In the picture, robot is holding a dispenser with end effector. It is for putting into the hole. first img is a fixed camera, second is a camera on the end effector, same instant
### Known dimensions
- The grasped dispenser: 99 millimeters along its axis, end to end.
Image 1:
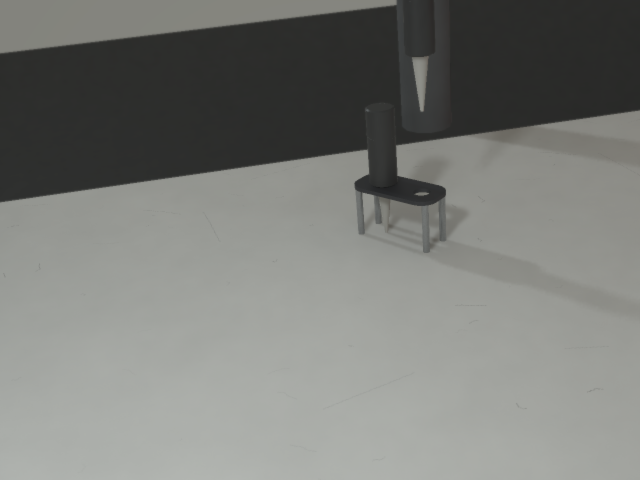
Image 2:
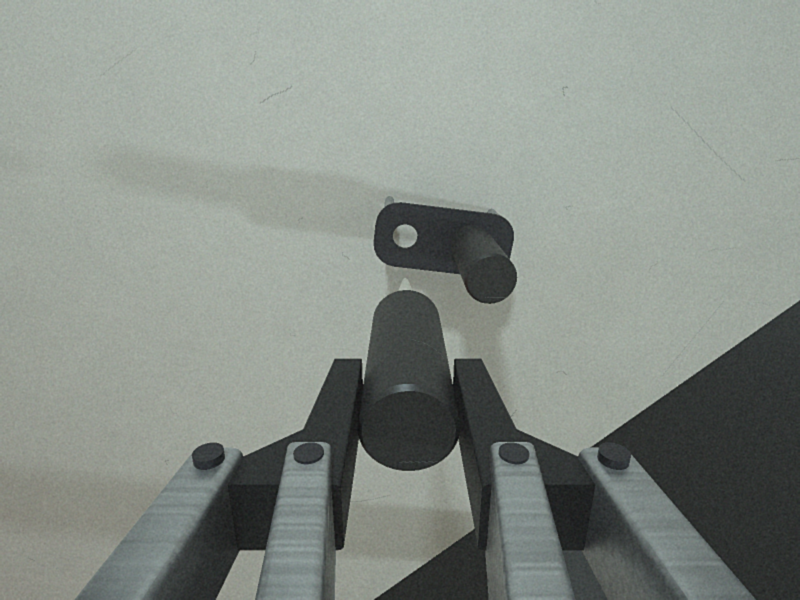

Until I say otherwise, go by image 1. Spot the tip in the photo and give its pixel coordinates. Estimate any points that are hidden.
(422, 110)
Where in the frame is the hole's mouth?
(421, 191)
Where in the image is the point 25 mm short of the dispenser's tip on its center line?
(420, 75)
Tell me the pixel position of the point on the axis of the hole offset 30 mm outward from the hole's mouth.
(420, 152)
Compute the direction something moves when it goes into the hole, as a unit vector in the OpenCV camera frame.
[0.08, 0.90, 0.43]
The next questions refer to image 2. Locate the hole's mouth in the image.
(405, 236)
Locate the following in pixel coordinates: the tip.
(405, 281)
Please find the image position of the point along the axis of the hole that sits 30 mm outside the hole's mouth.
(405, 251)
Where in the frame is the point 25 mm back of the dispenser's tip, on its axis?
(405, 303)
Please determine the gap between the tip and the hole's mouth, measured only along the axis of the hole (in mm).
59.1
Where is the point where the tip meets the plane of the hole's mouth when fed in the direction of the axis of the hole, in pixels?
(404, 245)
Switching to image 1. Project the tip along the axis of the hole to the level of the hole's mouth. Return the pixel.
(424, 189)
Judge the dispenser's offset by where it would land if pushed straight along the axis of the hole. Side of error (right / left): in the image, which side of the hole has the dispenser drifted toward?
Right
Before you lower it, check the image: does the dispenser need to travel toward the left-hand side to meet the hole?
Yes
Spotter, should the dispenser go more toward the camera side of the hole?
Yes
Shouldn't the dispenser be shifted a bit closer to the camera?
Yes
